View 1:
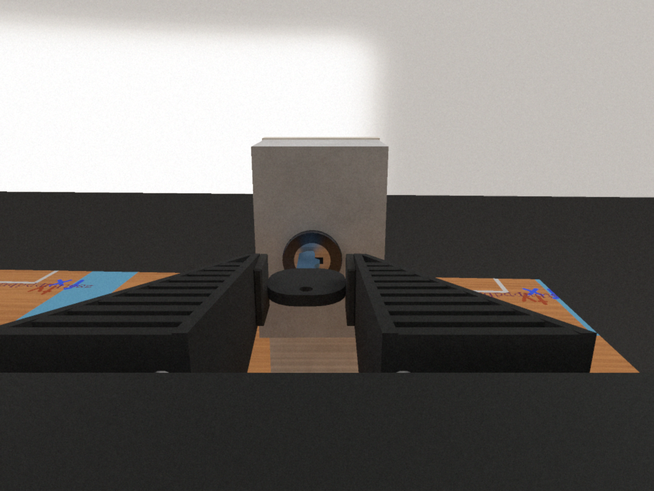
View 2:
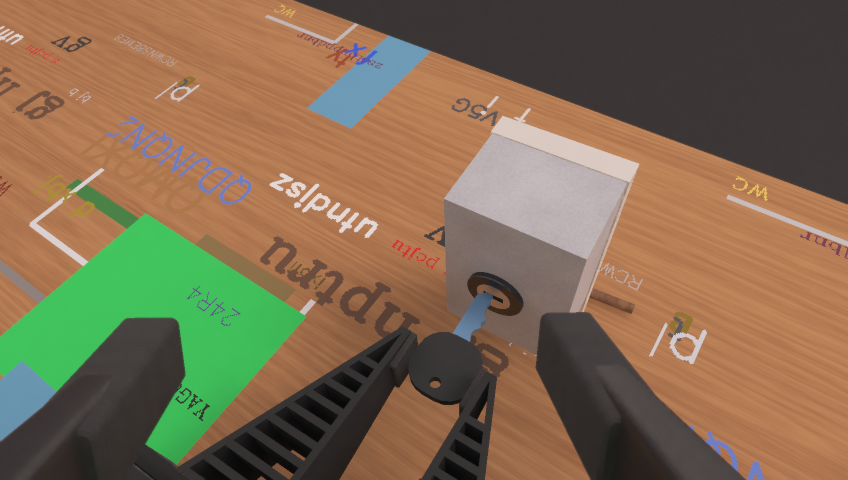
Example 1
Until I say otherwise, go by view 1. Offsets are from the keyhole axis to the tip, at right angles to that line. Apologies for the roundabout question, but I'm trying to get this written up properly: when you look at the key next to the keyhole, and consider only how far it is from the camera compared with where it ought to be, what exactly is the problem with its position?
It's too close to the camera
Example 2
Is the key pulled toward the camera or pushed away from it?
pulled
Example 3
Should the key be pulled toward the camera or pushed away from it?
pushed
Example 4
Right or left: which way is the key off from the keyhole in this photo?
It's off to the left.
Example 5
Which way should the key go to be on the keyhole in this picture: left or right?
right
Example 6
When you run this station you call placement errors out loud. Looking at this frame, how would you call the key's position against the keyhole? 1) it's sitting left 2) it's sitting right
1
